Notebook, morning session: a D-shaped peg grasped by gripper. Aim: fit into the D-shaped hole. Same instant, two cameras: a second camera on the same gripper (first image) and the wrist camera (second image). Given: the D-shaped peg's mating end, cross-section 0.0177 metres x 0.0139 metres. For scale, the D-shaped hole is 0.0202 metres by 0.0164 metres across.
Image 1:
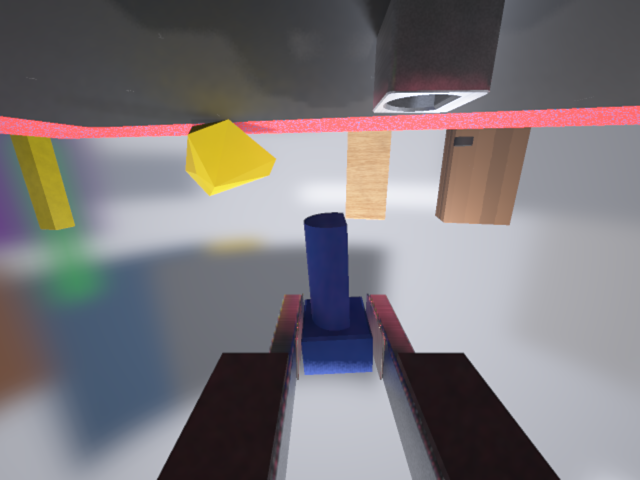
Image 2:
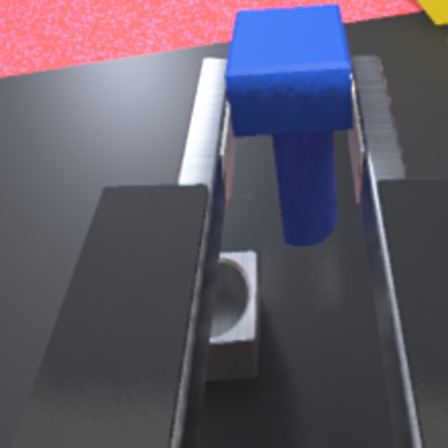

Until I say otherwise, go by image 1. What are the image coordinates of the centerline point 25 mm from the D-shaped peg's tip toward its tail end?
(333, 284)
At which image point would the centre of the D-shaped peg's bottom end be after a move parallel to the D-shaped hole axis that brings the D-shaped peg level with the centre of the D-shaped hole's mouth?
(331, 104)
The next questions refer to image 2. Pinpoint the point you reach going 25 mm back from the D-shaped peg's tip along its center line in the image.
(297, 142)
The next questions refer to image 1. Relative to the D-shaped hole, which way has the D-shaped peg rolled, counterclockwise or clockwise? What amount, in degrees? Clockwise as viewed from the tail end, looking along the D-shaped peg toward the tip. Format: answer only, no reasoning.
2° clockwise
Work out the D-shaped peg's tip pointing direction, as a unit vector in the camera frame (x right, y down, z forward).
[-0.06, -0.93, -0.36]
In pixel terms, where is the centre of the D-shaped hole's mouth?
(422, 104)
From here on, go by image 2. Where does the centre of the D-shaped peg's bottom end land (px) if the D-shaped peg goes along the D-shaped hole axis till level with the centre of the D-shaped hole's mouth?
(303, 289)
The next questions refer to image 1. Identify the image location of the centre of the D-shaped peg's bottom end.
(330, 219)
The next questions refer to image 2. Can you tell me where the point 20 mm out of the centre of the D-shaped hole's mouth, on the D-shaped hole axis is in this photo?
(206, 253)
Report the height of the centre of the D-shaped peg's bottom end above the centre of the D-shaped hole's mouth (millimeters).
34.1
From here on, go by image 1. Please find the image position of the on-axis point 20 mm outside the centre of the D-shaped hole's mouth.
(414, 175)
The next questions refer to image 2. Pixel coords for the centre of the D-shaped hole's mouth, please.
(213, 294)
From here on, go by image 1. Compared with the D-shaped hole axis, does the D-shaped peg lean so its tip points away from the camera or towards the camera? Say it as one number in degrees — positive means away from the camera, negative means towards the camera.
-5
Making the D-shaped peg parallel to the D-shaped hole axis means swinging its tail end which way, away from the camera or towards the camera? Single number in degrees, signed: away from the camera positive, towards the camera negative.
-5
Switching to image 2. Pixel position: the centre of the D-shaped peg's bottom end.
(303, 215)
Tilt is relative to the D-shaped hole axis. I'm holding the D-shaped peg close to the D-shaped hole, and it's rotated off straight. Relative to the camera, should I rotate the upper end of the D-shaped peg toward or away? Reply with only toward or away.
toward
